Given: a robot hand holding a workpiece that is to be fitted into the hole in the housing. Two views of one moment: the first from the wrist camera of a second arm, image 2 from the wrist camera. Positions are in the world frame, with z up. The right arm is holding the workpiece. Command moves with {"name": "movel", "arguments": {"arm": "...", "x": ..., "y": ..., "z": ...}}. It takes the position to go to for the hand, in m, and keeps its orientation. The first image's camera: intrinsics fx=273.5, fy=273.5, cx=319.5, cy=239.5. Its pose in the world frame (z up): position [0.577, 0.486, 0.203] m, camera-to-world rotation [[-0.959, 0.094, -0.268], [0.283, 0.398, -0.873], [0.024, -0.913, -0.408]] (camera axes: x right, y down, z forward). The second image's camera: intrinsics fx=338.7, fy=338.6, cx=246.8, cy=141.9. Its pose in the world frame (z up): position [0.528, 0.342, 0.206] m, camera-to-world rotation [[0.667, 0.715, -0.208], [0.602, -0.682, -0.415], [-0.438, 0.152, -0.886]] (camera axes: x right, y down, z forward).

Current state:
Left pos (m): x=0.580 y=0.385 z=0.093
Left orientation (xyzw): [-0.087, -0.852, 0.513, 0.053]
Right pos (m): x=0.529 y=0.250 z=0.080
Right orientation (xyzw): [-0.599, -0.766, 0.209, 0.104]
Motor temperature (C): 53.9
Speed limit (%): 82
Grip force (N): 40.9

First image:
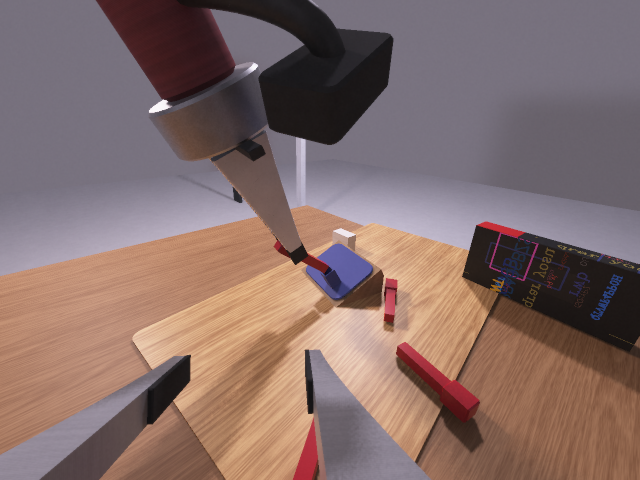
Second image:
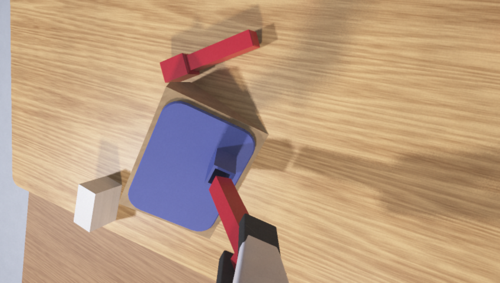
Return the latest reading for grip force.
40.9 N
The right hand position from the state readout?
x=0.529 y=0.250 z=0.080
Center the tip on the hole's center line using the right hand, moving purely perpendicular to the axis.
{"name": "movel", "arguments": {"arm": "right", "x": 0.529, "y": 0.250, "z": 0.080}}
